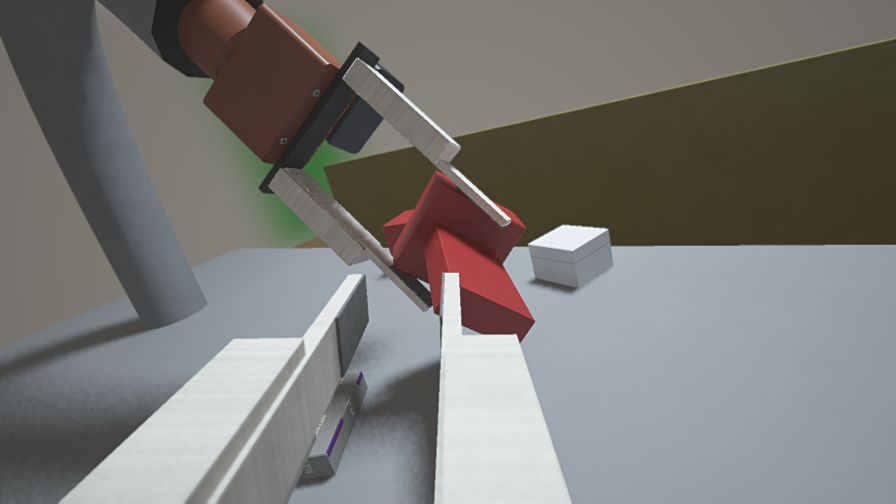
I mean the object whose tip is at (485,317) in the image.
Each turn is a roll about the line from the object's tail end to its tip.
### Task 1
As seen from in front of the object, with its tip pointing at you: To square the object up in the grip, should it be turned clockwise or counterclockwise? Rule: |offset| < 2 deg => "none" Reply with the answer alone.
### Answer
Clockwise
